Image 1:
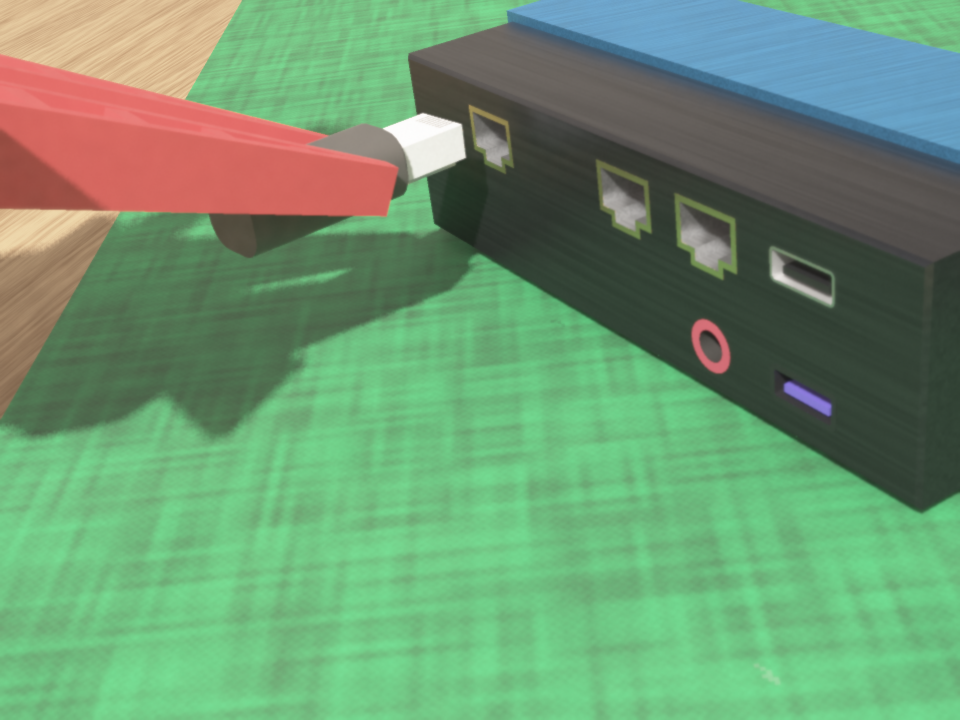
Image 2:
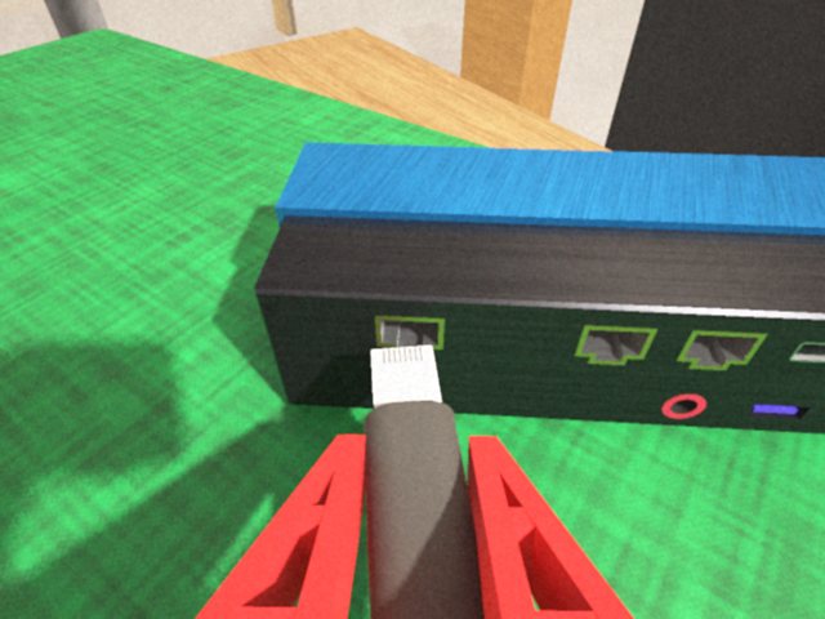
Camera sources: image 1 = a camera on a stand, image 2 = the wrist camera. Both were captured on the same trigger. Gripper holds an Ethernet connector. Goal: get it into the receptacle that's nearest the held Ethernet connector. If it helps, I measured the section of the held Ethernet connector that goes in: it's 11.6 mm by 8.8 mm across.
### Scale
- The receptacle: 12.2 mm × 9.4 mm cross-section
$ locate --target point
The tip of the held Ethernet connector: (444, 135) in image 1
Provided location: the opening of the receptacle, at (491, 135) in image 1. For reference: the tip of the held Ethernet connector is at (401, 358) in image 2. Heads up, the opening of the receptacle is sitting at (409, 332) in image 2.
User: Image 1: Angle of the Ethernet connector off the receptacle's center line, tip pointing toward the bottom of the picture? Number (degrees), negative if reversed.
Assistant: -2
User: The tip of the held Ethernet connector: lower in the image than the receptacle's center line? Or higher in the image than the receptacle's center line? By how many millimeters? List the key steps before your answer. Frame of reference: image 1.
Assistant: Tip at (444, 135), receptacle at (491, 135)
Gap along the axis ≈ 9.6 mm
Pushed straight in, it lands at (486, 120)
Its miss has a component of 15.5 px toward the top of the picture
Scale that way ≈ 5.19 px/mm
Offset = 15.5 / 5.19 = 3.0 mm
=> higher, 3.0 mm
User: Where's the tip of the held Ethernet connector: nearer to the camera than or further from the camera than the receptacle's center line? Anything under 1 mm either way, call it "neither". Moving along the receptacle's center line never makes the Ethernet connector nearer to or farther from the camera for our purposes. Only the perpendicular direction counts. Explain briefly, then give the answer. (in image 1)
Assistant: Image 1: tip at (444, 135), receptacle at (491, 135)
Image 2: tip at (401, 358), receptacle at (409, 332)
Let g be the gap along the axis, d the offset away from image 1's camera, and s the offset downward in image 1
s ≈ -3.0 mm
In image 1 it looks 8.3 mm out along the axis: 0.89 g + 0.46 d = 8.3
In image 2 it looks -1.0 mm across the axis (right is positive): -0.89 d + 0.45 s = -1.0
Solving: g = 9.5 mm, d = -0.4 mm
=> neither
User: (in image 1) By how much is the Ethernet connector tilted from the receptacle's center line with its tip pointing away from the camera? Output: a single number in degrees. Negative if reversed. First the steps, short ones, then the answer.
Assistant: If it were straight, the Ethernet connector would be seen about 64° from end-on
It's seen about 55° from end-on
Its back end leans 64 - 55 = 9° nearer to the camera, so its tip points further from the camera
=> 9
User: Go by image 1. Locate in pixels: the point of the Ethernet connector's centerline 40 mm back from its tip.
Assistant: (271, 203)
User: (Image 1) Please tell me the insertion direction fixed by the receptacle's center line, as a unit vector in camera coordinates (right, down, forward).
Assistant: [0.84, -0.36, 0.40]
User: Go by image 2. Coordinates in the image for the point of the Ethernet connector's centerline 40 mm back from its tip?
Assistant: (425, 572)
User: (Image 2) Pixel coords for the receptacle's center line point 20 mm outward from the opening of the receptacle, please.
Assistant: (401, 411)
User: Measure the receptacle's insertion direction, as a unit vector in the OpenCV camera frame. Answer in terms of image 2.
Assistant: [0.07, -0.70, 0.71]
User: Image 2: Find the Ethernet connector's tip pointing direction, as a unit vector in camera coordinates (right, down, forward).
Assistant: [-0.10, -0.68, 0.73]
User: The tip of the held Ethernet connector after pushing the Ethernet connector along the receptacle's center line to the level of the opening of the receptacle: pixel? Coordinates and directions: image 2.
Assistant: (405, 323)
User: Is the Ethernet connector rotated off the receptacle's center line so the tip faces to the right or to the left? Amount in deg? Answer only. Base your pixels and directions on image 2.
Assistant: left, 9 degrees
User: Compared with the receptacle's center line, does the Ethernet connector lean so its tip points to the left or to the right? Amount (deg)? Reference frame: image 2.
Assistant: left, 9 degrees
